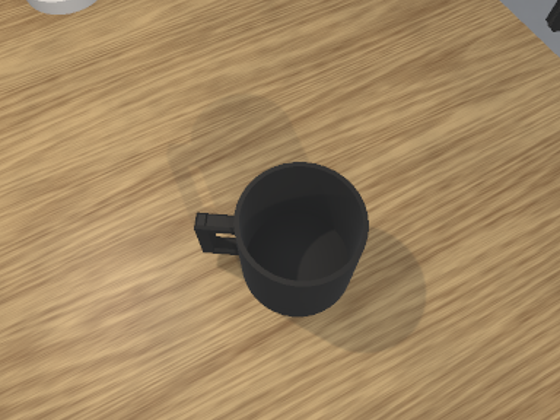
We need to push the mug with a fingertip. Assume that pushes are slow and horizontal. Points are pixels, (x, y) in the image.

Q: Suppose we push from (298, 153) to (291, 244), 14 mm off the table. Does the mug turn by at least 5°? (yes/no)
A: no
